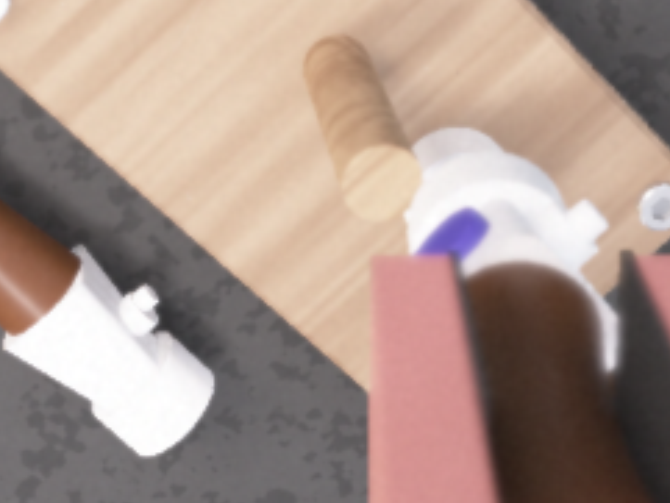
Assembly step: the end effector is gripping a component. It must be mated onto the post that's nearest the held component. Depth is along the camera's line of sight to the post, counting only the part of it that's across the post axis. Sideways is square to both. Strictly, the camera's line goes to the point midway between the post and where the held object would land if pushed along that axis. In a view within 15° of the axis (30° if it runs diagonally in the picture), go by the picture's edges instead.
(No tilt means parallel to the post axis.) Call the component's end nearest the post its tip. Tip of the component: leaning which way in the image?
Right
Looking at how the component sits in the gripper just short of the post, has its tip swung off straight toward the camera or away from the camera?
Its tip has swung 6.9° away from the camera.
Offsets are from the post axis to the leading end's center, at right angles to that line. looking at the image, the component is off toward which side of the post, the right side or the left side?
the right side
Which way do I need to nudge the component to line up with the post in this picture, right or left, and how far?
Left, 7.3 mm
